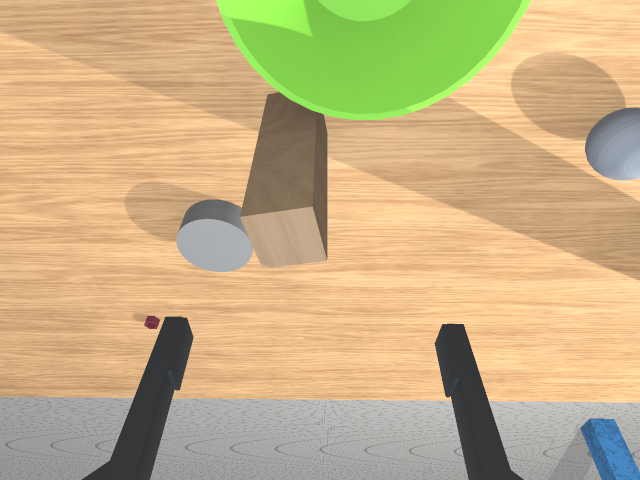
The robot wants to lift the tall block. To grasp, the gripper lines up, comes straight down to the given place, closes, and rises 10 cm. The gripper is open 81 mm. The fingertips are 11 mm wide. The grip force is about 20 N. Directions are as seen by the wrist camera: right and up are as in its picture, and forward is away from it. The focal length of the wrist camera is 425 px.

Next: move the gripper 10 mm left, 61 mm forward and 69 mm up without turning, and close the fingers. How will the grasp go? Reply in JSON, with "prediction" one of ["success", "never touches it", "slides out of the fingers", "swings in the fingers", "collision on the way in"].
{"prediction": "slides out of the fingers"}

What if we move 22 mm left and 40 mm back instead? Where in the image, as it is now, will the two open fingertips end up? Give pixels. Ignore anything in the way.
(43, 362) and (390, 371)

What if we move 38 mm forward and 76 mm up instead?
(218, 125) and (412, 130)

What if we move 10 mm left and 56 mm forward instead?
(207, 301) and (383, 306)

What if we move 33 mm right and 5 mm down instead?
(292, 341) and (539, 347)

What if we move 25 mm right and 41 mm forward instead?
(280, 306) and (470, 311)

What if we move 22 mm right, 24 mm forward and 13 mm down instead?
(266, 348) and (476, 353)

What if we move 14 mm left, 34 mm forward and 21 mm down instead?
(182, 360) and (380, 365)

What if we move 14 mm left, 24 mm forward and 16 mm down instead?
(173, 355) and (383, 360)
